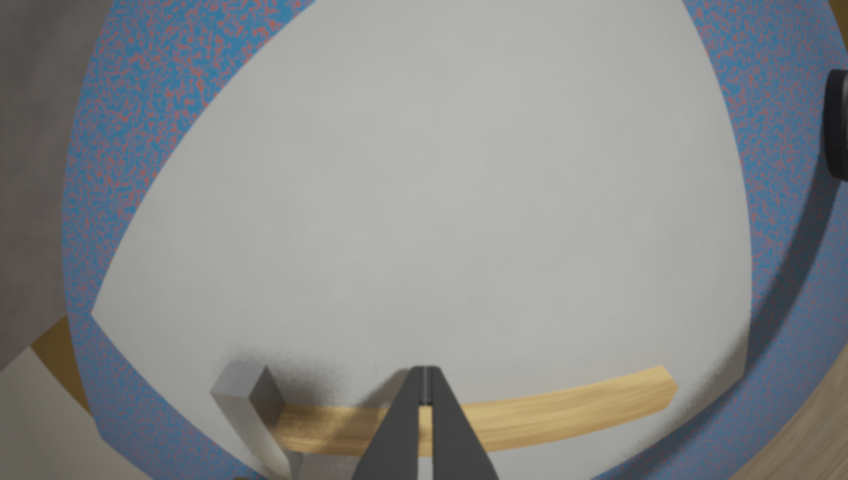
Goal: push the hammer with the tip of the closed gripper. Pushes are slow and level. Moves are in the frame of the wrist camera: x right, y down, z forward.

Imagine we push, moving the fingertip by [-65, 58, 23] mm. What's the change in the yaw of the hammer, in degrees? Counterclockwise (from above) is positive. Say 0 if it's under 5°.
-23
